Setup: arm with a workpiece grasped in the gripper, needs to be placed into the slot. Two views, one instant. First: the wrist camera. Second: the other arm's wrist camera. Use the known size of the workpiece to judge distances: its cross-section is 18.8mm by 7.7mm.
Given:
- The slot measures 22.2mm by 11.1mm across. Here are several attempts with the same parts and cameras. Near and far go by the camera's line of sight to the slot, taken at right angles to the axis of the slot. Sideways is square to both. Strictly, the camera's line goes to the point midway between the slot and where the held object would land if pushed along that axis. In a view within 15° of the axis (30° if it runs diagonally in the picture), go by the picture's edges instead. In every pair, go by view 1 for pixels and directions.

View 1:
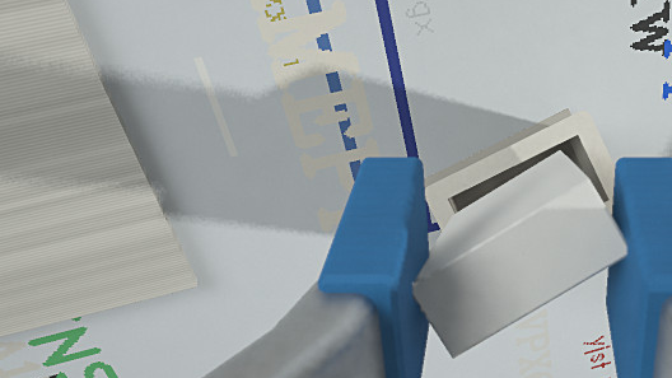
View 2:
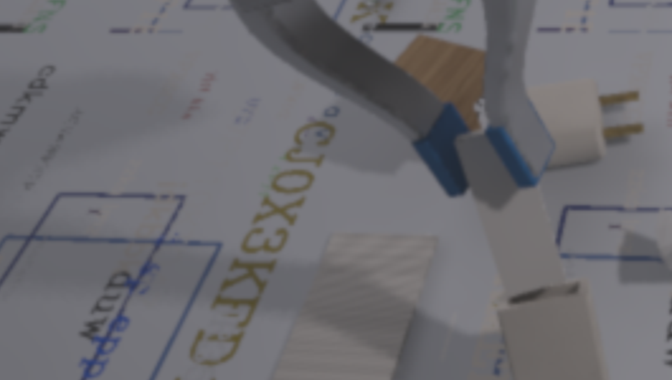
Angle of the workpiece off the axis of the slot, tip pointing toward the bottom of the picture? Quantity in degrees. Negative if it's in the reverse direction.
-4.8
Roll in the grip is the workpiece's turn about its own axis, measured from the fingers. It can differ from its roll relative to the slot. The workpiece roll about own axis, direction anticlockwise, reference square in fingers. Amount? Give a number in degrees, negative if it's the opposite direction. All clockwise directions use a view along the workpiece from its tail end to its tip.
31.3
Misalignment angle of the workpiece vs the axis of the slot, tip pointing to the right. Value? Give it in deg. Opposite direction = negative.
2.2
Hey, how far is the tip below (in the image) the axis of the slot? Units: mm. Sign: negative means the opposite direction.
0.7
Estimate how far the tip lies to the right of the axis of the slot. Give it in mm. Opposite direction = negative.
-1.5
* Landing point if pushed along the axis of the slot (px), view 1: [518, 204]
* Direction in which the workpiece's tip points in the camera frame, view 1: [0.00, -0.17, 0.99]

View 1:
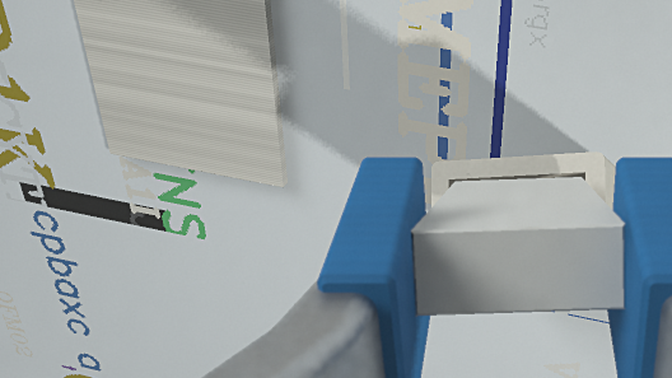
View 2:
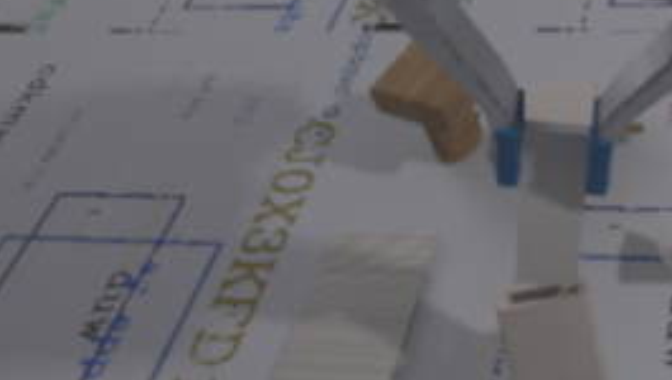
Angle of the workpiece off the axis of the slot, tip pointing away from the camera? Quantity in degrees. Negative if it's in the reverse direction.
19.8
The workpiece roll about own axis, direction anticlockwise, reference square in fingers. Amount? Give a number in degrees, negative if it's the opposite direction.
2.0
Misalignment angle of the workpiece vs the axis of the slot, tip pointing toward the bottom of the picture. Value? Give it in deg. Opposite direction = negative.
-6.5
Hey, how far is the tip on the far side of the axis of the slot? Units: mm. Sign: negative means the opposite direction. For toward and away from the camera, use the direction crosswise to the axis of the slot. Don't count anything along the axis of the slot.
-1.5
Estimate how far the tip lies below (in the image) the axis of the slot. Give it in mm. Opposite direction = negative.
-1.1
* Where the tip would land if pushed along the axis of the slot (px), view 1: [527, 207]
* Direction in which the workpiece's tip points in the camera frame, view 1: [0.00, -0.17, 0.99]

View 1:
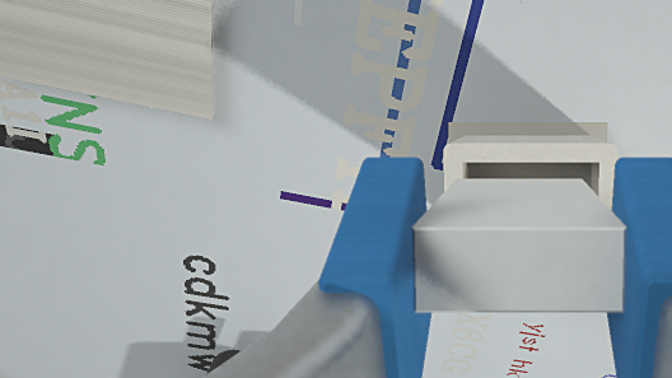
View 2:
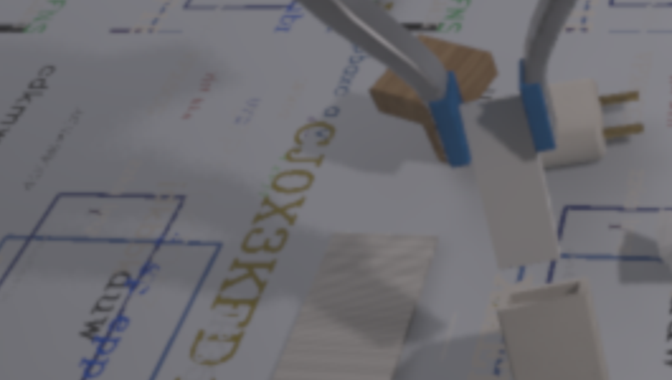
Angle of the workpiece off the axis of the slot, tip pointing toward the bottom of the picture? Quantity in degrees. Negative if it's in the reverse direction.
0.0
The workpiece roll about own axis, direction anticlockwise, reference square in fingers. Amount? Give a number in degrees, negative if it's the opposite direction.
0.0
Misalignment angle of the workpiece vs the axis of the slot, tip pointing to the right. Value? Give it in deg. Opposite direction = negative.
0.0
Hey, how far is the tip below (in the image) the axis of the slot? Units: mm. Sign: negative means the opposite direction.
0.1
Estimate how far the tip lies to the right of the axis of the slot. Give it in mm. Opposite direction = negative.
-1.9
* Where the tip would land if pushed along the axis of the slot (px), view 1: [519, 196]
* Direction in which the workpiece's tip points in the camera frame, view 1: [0.00, -0.17, 0.99]
